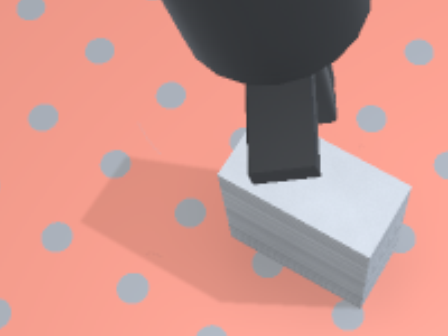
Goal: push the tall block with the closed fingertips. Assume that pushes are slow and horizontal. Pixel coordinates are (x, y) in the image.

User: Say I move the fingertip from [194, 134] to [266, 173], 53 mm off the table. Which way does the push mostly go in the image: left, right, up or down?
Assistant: right

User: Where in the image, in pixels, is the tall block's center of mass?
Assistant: [314, 213]

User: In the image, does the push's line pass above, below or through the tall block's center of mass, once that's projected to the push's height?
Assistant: Through it

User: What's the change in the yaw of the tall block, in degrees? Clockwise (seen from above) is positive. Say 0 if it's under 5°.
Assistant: 0
